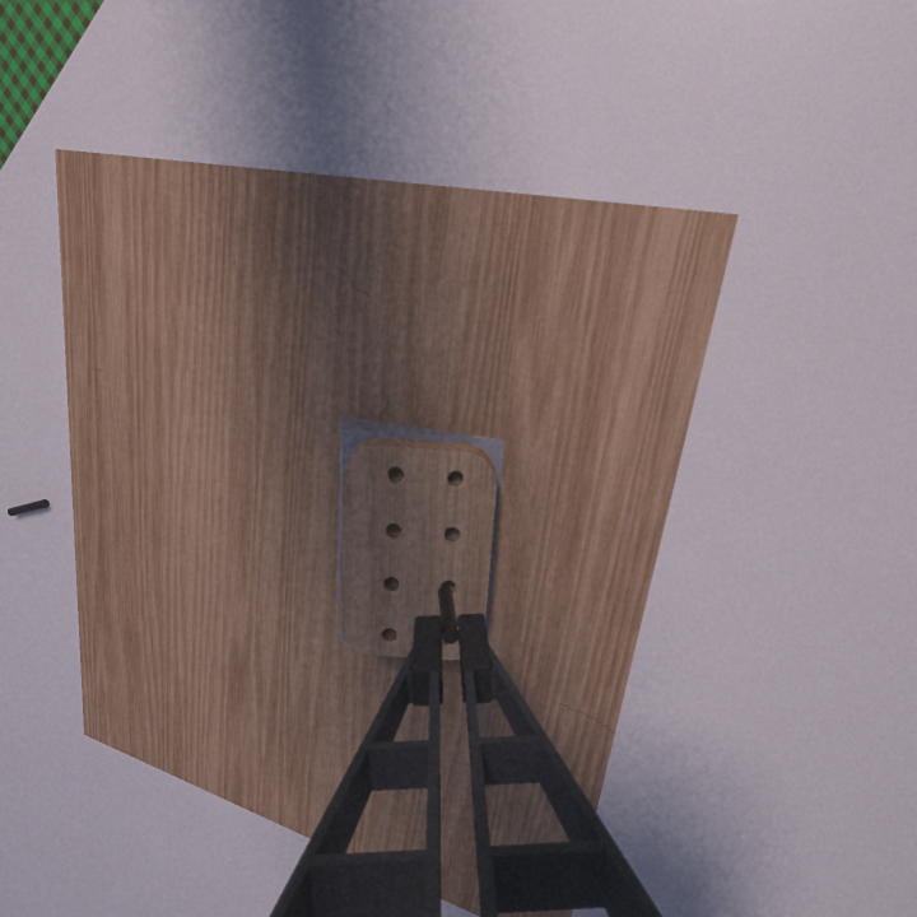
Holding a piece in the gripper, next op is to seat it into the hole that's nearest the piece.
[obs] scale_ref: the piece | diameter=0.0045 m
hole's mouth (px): [452, 535]
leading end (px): [445, 592]
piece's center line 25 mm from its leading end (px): [450, 633]
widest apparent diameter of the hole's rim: 16 px
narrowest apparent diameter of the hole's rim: 14 px
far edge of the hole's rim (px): [451, 542]
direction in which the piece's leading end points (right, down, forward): [-0.08, -0.24, 0.97]
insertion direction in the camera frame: [0.01, -0.27, 0.96]
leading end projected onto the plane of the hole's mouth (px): [448, 547]
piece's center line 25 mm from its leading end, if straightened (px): [442, 635]
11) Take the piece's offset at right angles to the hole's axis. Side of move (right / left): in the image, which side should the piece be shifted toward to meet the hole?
Right
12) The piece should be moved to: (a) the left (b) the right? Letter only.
b
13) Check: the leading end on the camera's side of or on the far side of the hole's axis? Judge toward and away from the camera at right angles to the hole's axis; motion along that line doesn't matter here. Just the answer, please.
far side
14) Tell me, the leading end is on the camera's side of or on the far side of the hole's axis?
far side
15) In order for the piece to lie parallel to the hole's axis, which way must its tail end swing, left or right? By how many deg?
left, 5°
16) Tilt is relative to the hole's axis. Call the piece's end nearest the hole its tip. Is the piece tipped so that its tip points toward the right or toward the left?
Its tip points toward the left.
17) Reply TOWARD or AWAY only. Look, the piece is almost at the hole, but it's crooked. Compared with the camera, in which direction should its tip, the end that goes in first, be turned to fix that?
TOWARD
